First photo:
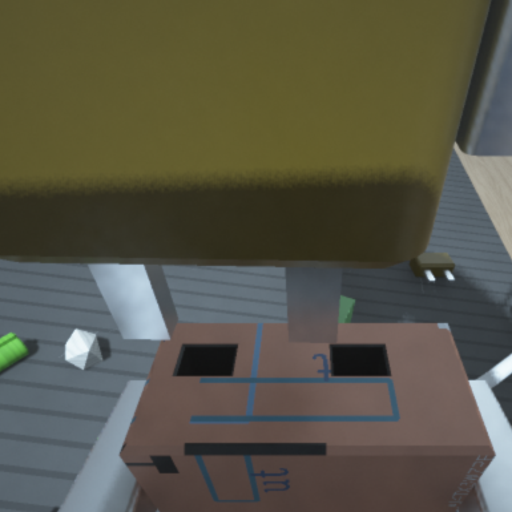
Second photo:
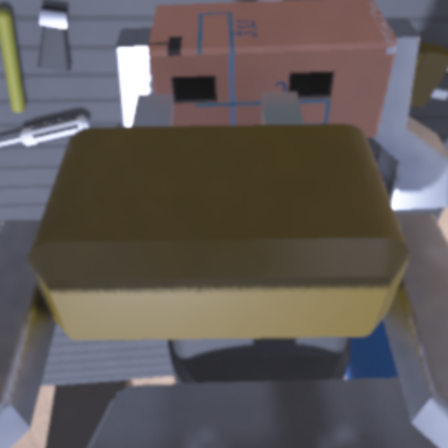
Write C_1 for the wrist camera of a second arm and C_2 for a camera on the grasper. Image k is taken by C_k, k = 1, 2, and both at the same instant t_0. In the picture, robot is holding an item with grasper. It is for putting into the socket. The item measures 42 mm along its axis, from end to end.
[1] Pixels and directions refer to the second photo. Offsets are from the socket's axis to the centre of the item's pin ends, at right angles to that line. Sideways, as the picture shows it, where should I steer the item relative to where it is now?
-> Further right
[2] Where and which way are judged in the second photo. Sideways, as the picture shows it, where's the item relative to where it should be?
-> Too far left
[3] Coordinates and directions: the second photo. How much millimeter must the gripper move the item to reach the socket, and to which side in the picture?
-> 6.7 mm to the right
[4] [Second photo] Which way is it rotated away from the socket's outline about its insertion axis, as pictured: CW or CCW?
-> CW
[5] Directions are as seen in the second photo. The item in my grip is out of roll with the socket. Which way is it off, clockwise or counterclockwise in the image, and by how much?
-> Clockwise, by 2°.
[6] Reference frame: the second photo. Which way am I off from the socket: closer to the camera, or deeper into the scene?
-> Closer to the camera.
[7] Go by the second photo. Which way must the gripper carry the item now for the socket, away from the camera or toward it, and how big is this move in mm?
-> Away from the camera, 1.0 mm.
